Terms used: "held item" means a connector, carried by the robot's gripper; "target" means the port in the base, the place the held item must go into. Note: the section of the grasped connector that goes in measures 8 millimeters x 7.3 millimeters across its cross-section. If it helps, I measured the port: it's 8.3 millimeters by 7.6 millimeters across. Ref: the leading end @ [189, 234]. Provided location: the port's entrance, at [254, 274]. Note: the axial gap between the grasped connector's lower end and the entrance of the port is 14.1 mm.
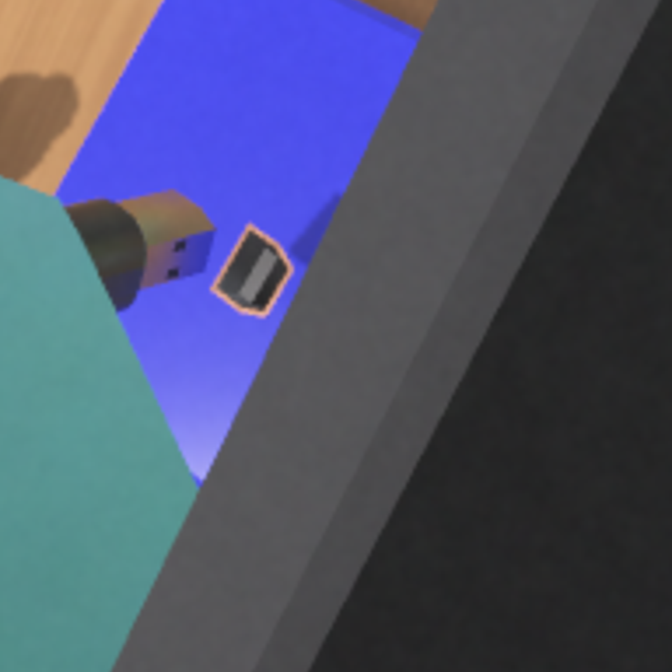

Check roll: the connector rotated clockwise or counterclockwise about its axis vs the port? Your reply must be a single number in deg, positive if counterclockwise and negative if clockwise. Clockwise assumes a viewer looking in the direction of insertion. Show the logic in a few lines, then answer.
Across its leading end, its midline runs from [181, 264] to [197, 203]
Matched to the port, that would run from [181, 264] to [197, 203]
So it's rolled about 0°
Answer: 0

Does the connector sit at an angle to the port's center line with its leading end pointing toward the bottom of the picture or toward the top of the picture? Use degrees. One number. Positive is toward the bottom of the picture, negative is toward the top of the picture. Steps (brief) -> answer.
Leading end at [189, 234]
10 mm back along its center line: [125, 250]
If it were straight, that would be at [134, 214]
The difference has a component of 36.6 px toward the bottom of the picture
At about 9.21 px/mm, that's 36.6 / 9.21 = 4.0 mm
Its tail end leans asin(4.0 / 10) = 24° that way, so its leading end points toward the top of the picture
Answer: -24

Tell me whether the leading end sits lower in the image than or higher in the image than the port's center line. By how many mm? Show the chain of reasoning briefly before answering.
Leading end at [189, 234], port at [254, 274]
Gap along the axis ≈ 14.1 mm
Pushed straight in, it lands at [259, 259]
Its miss has a component of 16.1 px toward the top of the picture
Scale that way ≈ 8.35 px/mm
Offset = 16.1 / 8.35 = 1.9 mm
Answer: 1.9 mm higher

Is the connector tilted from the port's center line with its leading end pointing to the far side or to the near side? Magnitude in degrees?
1° to the near side
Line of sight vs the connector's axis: 45°
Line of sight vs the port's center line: 36°
